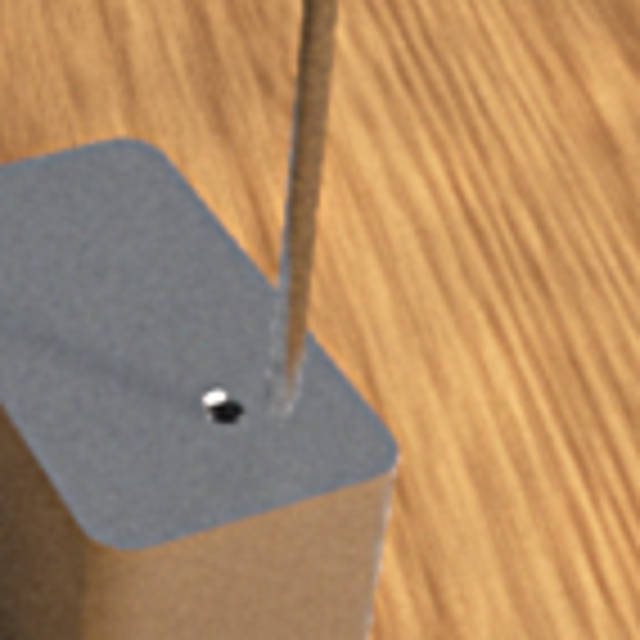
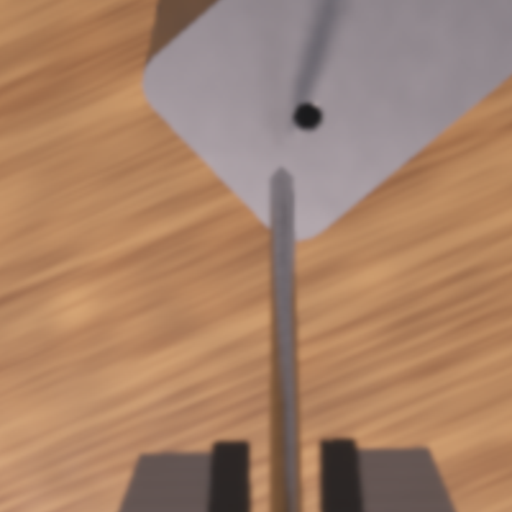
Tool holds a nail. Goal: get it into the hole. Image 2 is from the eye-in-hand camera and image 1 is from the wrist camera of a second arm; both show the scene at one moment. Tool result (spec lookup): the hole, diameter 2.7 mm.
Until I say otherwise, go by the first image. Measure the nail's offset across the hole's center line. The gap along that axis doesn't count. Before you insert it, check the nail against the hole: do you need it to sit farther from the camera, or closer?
Farther

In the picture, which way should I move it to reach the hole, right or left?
left

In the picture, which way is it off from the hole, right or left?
right

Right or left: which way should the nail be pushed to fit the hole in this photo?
It should be pushed to the left.
